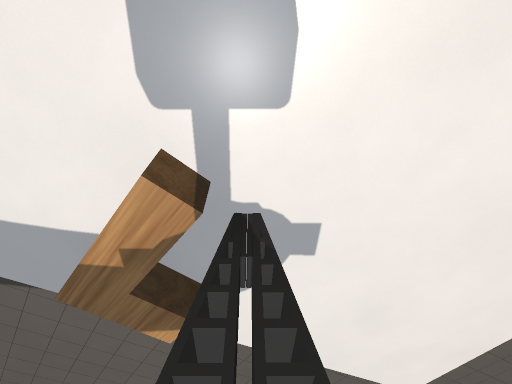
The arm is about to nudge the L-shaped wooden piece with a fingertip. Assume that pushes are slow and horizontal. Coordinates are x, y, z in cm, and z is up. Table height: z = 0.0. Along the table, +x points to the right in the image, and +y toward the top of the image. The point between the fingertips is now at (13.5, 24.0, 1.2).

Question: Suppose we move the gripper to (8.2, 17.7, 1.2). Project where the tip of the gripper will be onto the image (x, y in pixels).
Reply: (160, 309)

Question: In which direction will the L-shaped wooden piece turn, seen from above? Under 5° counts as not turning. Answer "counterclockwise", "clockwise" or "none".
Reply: clockwise
